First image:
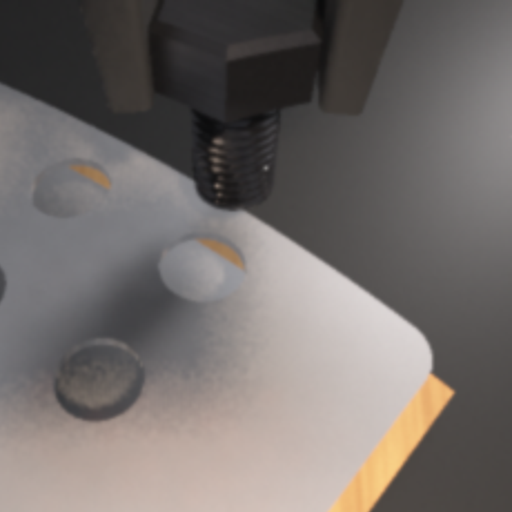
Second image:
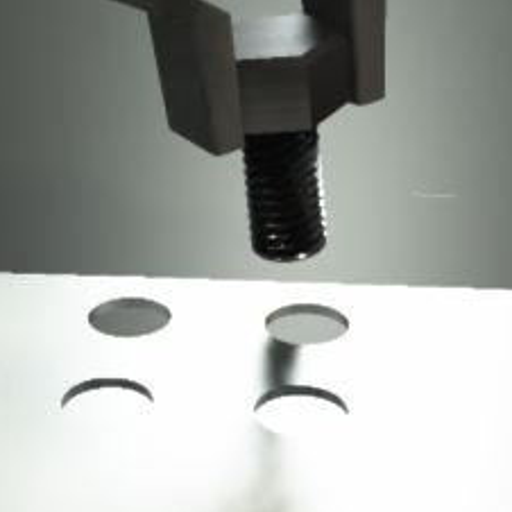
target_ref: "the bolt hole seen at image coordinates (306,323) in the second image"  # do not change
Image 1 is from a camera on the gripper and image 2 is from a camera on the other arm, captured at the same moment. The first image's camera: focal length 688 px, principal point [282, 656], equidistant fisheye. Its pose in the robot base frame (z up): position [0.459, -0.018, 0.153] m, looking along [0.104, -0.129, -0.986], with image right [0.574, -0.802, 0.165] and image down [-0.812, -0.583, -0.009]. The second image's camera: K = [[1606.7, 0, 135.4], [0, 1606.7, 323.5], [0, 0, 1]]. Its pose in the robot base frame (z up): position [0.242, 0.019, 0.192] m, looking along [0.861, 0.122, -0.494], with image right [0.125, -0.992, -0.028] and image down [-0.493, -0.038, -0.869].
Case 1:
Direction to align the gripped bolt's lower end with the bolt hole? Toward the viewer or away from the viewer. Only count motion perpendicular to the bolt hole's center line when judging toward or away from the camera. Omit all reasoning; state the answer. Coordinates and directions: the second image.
toward
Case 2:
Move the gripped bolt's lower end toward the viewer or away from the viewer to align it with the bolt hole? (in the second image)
toward
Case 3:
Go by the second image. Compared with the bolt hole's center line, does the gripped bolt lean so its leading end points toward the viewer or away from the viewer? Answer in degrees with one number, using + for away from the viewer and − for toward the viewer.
+1
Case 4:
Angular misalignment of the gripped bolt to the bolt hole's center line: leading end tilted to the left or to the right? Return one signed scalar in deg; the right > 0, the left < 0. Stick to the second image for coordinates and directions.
+5
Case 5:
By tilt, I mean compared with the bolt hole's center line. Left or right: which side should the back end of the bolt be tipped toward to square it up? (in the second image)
Right
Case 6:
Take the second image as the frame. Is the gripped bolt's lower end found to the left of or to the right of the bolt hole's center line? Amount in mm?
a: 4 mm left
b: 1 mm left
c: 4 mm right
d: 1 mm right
a
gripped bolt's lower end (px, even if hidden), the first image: [233, 184]
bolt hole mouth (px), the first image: [202, 265]
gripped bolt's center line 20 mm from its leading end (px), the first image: [235, 114]
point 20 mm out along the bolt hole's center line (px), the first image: [210, 207]
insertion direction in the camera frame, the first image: [-0.16, 0.01, 0.99]
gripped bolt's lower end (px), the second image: [289, 245]
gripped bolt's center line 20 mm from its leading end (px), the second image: [281, 158]
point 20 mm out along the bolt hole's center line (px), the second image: [309, 234]
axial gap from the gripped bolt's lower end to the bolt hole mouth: 10 mm
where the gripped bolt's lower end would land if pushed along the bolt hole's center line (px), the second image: [288, 289]
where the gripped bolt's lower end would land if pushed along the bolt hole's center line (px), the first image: [228, 213]
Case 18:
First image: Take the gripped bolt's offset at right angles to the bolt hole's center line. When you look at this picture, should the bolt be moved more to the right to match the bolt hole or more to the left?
left
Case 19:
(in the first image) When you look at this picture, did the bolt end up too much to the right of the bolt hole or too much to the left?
right
